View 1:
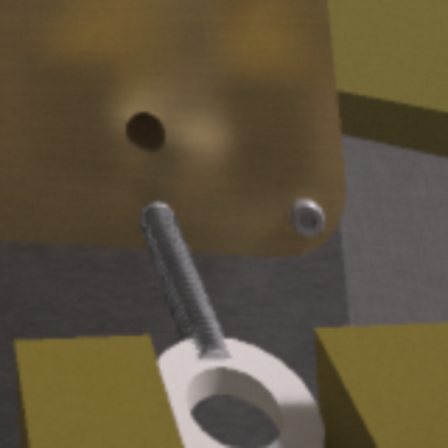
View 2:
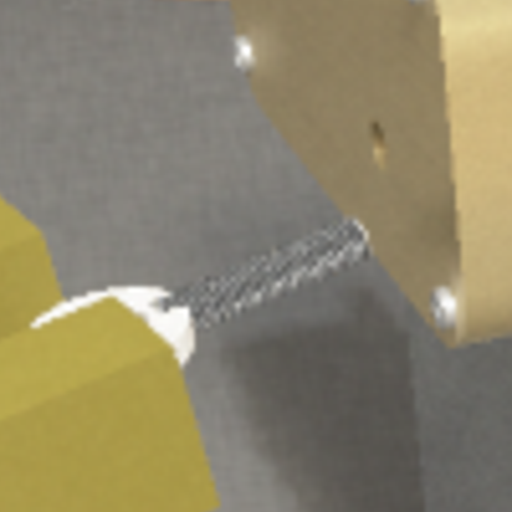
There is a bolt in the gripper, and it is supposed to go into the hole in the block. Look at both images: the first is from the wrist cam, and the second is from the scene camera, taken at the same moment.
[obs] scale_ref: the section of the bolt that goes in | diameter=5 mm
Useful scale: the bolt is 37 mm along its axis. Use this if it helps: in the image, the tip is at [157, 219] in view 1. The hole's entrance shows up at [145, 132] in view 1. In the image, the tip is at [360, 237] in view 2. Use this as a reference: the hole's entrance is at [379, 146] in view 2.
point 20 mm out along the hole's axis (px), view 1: [159, 215]
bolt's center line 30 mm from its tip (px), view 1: [238, 431]
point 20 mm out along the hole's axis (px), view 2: [188, 181]
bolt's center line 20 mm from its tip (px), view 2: [187, 310]
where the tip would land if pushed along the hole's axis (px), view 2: [389, 231]
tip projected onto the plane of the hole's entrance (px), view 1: [155, 206]
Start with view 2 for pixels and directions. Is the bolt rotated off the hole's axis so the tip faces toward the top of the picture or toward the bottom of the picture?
up
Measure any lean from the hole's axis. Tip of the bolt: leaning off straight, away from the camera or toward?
Away
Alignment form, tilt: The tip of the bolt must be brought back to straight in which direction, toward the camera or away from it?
The tip must be brought back 5.5° toward the camera.
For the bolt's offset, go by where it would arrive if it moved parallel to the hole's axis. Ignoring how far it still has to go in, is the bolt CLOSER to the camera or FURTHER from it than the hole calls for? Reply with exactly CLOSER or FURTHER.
FURTHER
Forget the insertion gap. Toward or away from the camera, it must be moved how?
Toward the camera
